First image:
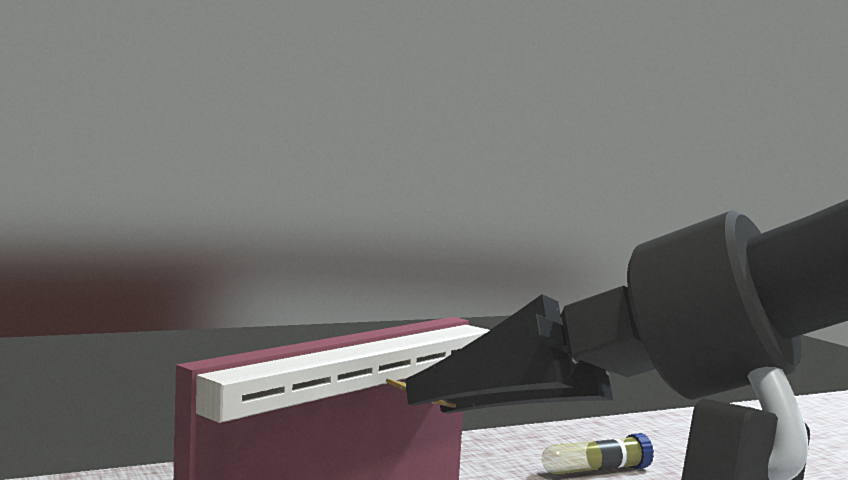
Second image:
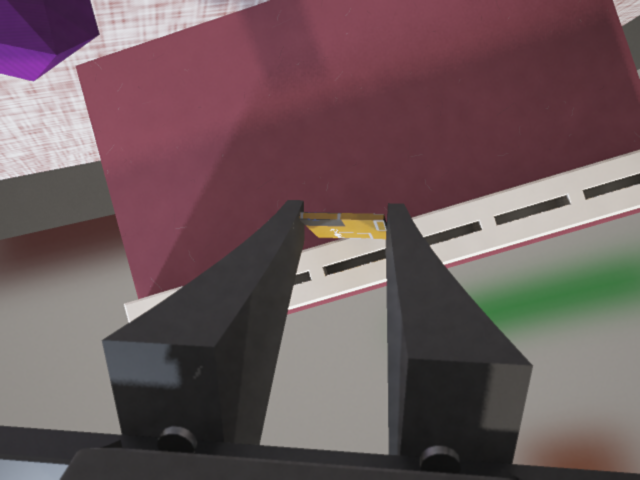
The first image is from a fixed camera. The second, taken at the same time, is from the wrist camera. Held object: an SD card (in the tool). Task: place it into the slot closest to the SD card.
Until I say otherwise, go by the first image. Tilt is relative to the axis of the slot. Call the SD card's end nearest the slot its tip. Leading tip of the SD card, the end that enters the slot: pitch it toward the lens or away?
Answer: Away
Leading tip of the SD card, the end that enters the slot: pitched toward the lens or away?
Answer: Toward the lens
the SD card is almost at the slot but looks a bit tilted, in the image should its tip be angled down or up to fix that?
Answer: its tip should be angled down.
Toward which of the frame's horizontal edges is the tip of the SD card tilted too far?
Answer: Toward the top edge
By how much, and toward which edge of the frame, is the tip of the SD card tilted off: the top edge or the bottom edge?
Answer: 6.5° toward the top edge
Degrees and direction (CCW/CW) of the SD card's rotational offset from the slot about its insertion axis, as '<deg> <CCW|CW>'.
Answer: 18.9 CW
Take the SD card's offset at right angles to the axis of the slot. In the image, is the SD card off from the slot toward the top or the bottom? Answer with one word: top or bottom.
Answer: bottom
